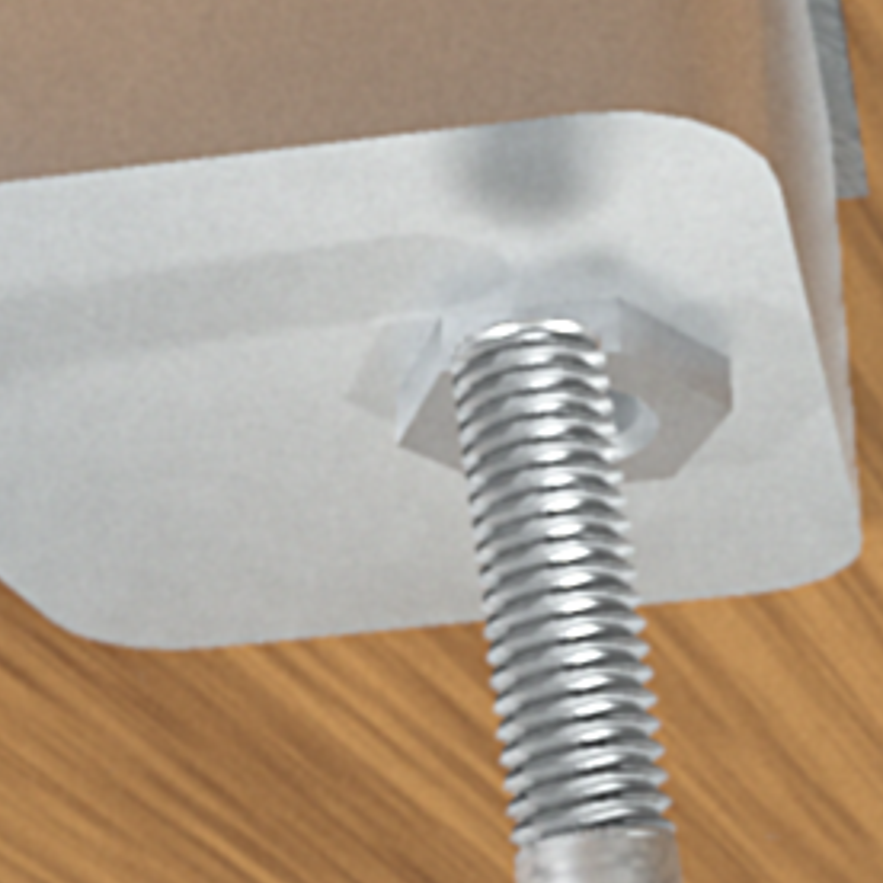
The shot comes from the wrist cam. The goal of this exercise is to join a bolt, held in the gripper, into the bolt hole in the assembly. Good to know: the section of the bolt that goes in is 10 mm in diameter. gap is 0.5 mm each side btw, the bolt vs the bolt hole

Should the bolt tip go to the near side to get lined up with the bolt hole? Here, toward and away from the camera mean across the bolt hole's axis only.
no

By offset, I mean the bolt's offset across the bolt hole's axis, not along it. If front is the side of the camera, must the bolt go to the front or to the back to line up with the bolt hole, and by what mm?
To the back, 16 mm.

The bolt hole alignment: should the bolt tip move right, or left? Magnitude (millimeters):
2 mm right

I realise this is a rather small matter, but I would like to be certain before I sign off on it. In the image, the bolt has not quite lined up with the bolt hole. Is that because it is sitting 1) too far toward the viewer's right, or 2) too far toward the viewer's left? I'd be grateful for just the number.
2

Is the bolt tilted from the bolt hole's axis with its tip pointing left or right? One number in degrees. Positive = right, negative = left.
-6

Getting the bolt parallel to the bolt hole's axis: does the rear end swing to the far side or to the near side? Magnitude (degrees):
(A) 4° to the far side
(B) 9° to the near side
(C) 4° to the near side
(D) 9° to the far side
C

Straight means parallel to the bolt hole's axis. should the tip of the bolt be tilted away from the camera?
yes

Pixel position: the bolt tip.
(525, 346)

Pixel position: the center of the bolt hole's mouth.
(563, 427)

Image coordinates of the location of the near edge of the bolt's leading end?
(525, 315)

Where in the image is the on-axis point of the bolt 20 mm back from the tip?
(567, 646)

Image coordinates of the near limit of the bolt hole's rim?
(563, 392)

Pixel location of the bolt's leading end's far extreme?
(526, 375)

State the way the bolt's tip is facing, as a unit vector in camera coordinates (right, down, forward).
[-0.16, -0.94, 0.30]

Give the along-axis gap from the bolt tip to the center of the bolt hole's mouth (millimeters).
2

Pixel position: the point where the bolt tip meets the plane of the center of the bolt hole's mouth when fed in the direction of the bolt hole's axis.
(525, 317)

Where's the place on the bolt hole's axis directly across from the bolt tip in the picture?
(564, 454)

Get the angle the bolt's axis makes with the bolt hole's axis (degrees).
8

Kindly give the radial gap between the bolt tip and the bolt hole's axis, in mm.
17
